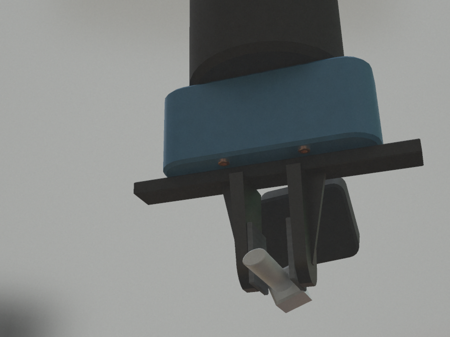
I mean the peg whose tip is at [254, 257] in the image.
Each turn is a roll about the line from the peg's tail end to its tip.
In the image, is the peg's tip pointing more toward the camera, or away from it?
toward
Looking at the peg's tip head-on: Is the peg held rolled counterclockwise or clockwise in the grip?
counterclockwise
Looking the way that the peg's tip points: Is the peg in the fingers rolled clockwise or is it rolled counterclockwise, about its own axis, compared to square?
clockwise
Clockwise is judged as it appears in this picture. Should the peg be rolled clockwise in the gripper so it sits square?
yes
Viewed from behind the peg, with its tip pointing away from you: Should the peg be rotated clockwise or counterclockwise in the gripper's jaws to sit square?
counterclockwise
